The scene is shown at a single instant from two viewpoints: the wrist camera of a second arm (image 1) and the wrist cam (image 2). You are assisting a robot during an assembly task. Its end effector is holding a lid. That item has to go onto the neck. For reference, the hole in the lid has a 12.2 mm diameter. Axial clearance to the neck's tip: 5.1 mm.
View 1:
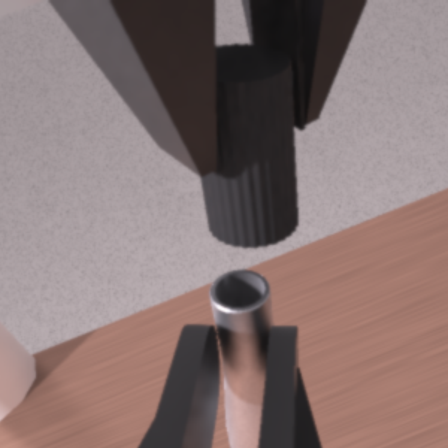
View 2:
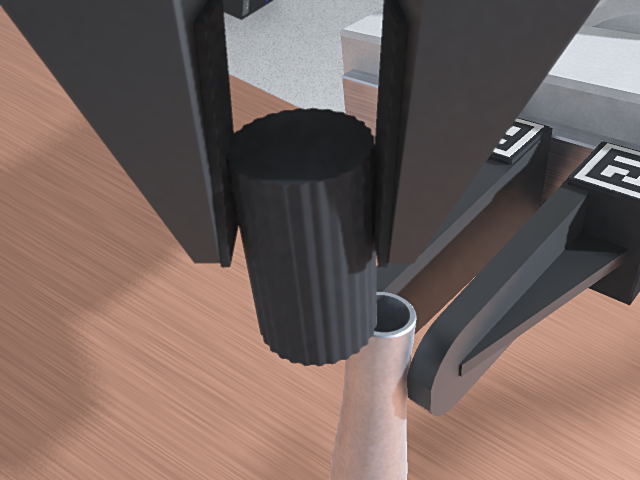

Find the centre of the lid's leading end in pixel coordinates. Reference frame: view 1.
(253,222)

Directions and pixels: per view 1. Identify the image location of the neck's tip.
(239,289)

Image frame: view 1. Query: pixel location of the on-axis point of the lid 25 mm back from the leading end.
(239,82)

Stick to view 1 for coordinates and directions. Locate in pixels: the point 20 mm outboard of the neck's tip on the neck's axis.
(225,196)

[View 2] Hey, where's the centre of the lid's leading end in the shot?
(317,319)

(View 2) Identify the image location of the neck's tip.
(381,312)

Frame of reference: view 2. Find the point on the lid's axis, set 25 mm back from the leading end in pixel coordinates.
(301,166)

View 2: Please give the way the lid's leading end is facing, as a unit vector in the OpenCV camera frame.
[0.07, 0.77, 0.64]

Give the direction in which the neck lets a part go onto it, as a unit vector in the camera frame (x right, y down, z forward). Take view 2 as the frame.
[0.00, 0.83, 0.56]

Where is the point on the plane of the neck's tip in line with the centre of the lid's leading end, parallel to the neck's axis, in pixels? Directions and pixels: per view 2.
(317,346)

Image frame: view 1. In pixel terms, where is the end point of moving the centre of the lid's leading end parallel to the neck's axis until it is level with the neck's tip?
(256,244)

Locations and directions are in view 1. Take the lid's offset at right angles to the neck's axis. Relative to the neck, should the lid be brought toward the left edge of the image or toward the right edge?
It should be brought toward the left edge.

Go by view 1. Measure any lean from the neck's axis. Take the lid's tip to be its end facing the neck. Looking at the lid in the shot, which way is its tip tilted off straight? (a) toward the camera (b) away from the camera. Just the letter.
a

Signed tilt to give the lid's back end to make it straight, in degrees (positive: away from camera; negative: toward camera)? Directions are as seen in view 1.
-7°

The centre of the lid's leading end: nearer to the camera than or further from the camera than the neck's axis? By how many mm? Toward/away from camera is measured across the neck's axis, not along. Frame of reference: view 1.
further, 12 mm

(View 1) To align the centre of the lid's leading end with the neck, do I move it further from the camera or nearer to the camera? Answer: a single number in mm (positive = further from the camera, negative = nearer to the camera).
-12

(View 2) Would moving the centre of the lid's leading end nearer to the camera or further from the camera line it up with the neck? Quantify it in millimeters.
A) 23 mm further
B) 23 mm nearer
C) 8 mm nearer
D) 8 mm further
D

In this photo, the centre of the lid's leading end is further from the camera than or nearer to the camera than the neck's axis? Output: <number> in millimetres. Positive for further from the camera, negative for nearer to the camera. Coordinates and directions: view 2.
-8
